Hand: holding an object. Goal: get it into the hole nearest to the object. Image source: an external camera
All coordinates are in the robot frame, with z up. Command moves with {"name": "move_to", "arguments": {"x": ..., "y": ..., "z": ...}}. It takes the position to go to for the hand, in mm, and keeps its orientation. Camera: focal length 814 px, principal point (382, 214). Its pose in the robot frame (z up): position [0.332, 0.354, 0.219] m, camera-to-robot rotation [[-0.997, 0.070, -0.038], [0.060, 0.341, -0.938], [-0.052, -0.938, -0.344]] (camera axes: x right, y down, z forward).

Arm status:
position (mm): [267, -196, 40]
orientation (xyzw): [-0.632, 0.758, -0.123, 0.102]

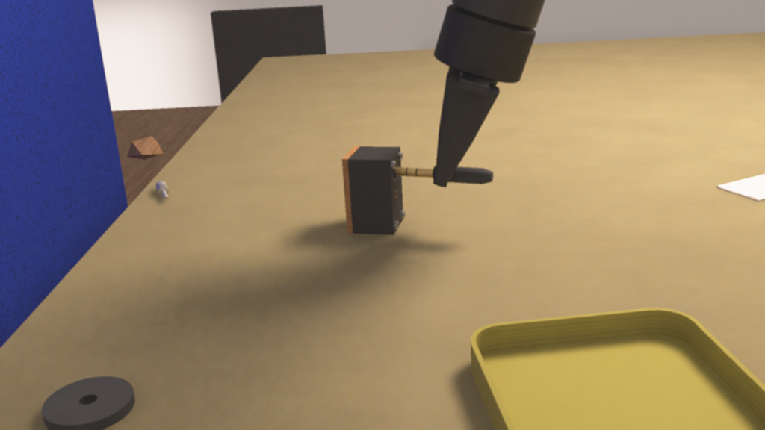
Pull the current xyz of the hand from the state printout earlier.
[267, -196, 40]
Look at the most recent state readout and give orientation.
[-0.632, 0.758, -0.123, 0.102]
